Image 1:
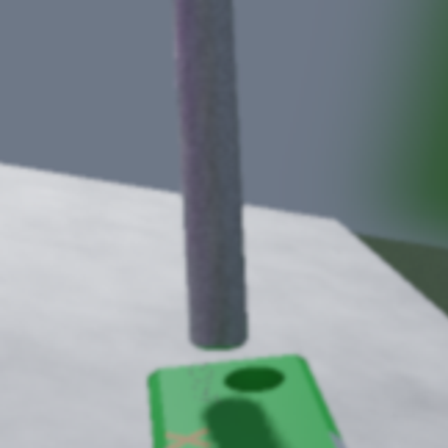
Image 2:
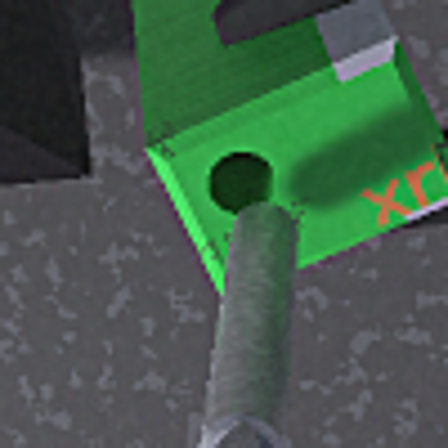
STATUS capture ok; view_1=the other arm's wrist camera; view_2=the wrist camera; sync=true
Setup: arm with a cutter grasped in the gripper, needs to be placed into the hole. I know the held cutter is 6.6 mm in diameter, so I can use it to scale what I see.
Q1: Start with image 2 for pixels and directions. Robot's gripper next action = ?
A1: Swing the cutter's back end 9° to the right, pivoting on its leading end. Shift the cutter 1 mm to the left and 3 mm nearer to the camera. Then guide it straight in.
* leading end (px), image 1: (219,345)
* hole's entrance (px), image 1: (254,379)
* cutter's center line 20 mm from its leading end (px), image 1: (210,161)
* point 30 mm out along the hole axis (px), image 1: (231,111)
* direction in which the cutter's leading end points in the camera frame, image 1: [0.05, 1.00, -0.02]
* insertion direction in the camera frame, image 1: [0.09, 0.99, 0.12]
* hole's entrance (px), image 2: (241,183)
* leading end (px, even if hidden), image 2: (265,230)
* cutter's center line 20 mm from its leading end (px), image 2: (254,334)
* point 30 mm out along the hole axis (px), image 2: (273,332)
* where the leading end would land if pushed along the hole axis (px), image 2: (261,210)
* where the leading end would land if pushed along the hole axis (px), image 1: (222,384)
